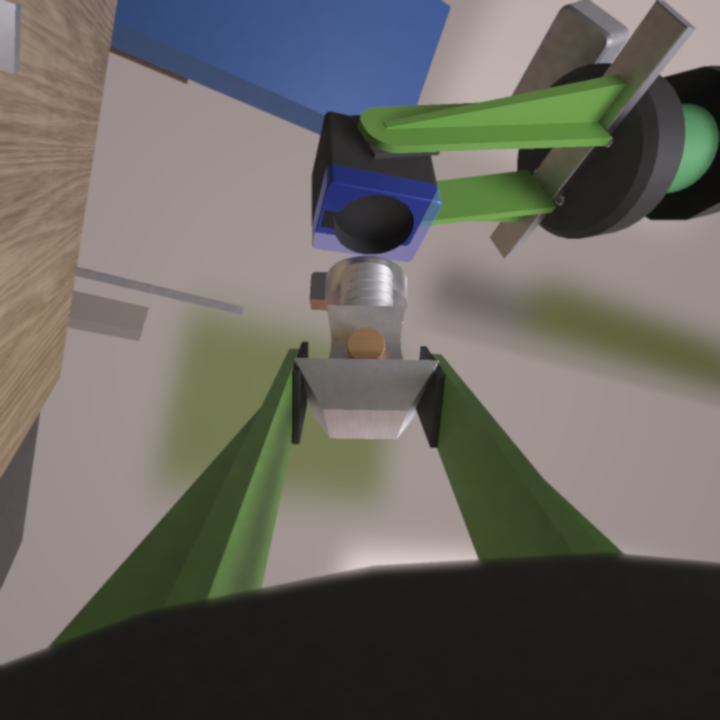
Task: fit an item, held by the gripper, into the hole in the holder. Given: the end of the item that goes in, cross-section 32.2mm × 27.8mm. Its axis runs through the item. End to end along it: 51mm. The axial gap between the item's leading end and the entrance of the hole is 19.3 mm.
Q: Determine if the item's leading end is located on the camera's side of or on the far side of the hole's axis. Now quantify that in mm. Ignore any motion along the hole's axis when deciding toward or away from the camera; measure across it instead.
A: far side, 4.0 mm
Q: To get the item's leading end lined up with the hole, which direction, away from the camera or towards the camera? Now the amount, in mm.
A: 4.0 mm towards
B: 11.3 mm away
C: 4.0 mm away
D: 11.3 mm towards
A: A
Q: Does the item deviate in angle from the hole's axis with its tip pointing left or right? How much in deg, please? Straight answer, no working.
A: right, 5°
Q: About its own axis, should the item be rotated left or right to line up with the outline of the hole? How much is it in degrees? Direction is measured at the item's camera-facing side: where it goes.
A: right, 15°
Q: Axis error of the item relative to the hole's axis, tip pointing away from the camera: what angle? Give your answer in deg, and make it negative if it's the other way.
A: -7
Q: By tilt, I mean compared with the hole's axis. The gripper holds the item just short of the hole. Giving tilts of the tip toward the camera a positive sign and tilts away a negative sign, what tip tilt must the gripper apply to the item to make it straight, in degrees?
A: -7°
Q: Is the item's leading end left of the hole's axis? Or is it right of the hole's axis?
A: left
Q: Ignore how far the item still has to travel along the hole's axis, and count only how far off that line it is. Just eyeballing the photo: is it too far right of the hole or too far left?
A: It's too far left.
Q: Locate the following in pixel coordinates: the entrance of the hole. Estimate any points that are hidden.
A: [374, 226]
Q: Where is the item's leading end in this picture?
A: [366, 278]
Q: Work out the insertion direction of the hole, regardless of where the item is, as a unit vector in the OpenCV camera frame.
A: [-0.06, -0.87, 0.49]
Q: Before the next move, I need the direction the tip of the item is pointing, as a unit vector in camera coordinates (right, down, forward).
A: [0.02, -0.93, 0.37]
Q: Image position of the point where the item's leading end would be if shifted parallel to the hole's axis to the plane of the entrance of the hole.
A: [362, 236]
